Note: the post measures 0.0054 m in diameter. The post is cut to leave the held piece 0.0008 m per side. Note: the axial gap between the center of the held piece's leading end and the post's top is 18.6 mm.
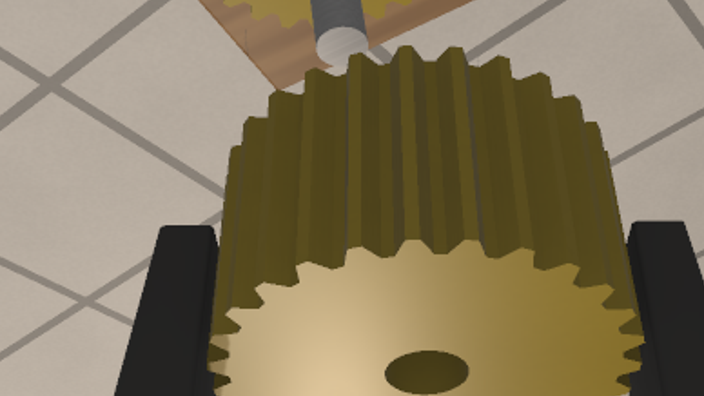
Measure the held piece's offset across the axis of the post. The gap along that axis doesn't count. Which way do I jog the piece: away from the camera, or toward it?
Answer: toward
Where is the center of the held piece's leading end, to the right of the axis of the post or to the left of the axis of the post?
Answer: Right
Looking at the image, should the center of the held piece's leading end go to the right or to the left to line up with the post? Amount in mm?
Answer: 5.1 mm left
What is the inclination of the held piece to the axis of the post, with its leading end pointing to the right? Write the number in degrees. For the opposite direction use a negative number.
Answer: 6
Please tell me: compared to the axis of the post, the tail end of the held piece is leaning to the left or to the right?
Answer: Left
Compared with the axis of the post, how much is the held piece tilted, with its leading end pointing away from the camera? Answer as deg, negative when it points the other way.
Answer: 1
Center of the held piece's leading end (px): [418, 189]
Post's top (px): [342, 46]
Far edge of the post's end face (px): [345, 65]
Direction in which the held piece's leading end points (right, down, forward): [-0.04, -0.78, 0.62]
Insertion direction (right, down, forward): [-0.15, -0.78, 0.60]
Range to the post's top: 11.2 cm
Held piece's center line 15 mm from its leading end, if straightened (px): [443, 322]
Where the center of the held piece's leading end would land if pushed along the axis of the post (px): [393, 54]
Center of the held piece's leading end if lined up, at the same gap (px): [362, 183]
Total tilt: 6°
